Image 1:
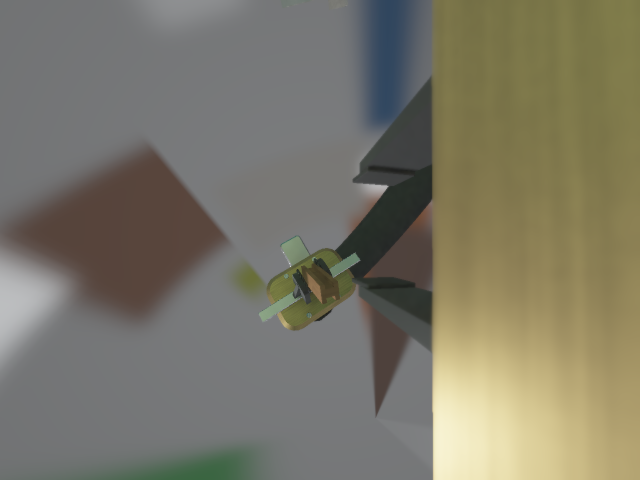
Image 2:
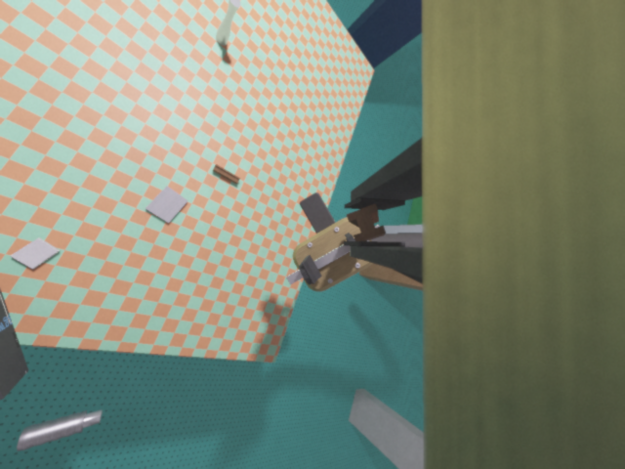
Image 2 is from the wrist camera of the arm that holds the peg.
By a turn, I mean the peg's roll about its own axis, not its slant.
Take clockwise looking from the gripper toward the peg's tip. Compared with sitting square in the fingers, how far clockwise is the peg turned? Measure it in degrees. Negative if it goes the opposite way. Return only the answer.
-19

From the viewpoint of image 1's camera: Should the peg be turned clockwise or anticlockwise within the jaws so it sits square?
Anticlockwise

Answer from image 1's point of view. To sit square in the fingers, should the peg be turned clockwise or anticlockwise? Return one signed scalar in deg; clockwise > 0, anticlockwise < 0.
-19
